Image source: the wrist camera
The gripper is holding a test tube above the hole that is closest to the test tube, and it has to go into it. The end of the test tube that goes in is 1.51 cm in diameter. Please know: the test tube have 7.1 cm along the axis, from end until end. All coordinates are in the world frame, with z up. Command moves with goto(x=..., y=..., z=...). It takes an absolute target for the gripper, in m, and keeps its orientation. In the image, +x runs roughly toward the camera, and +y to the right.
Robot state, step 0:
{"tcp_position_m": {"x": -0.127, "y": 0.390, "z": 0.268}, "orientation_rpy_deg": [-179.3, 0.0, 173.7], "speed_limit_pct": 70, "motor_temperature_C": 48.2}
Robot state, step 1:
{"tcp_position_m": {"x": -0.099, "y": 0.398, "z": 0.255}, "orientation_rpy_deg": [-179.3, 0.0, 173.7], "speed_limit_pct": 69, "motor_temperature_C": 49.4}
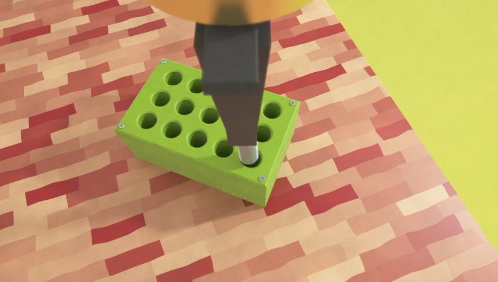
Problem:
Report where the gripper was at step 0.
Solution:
{"x": -0.127, "y": 0.390, "z": 0.268}
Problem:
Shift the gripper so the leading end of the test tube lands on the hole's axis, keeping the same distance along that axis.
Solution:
goto(x=-0.099, y=0.400, z=0.255)
